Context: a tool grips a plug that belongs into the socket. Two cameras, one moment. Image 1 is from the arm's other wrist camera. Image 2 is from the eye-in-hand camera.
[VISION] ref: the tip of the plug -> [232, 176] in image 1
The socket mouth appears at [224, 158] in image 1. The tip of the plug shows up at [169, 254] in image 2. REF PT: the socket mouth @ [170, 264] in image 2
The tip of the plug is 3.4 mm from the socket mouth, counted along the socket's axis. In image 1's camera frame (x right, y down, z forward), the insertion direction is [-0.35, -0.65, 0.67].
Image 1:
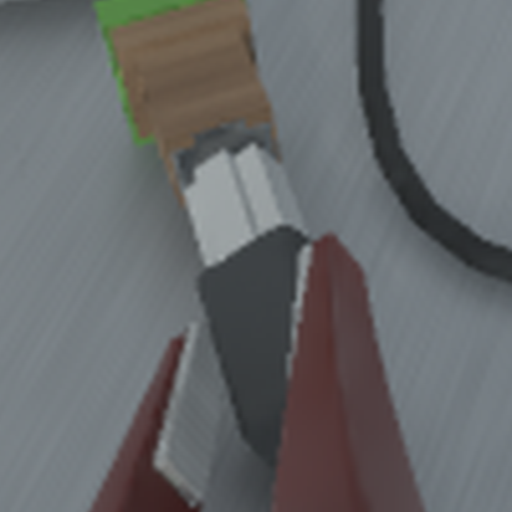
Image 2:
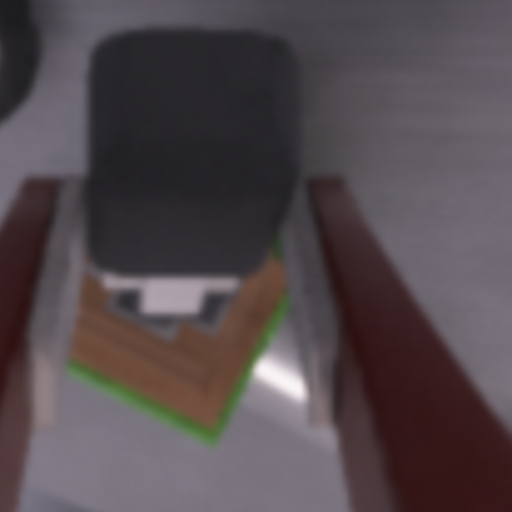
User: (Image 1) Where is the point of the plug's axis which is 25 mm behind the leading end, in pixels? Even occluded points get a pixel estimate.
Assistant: [284, 332]
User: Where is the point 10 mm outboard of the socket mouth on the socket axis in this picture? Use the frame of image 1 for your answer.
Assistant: [247, 213]
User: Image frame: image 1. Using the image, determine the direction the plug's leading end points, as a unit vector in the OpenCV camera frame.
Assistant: [-0.30, -0.68, 0.67]
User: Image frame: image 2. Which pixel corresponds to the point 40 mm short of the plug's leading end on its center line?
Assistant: [196, 104]
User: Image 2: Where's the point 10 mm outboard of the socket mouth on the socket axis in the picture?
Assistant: [169, 235]
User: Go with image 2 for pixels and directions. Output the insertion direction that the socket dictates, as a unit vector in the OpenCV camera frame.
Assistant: [0.00, 0.46, 0.89]
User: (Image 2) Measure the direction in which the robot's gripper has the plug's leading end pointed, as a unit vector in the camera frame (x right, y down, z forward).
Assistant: [-0.05, 0.45, 0.89]
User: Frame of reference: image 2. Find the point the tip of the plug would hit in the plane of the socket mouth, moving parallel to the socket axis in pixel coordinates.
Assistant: [170, 264]
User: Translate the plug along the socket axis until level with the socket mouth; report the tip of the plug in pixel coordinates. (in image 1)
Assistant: [225, 158]
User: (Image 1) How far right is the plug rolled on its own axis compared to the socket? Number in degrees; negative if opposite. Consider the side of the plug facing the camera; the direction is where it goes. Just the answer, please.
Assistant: -28
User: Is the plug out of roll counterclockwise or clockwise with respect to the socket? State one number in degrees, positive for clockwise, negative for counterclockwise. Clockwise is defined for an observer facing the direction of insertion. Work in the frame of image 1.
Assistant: -28
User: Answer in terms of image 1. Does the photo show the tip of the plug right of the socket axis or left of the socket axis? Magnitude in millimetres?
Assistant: right, 0.1 mm
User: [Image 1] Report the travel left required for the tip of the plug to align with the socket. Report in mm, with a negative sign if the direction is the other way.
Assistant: 0.1
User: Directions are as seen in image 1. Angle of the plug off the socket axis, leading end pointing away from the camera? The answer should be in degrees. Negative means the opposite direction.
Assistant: -1
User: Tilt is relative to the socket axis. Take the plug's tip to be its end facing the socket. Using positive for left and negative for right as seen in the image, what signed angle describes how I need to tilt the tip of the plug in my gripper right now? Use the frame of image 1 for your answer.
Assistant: 3°
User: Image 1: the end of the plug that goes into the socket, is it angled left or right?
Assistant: right
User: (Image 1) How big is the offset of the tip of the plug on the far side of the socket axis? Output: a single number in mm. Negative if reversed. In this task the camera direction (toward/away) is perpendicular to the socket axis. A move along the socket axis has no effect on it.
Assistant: 0.0
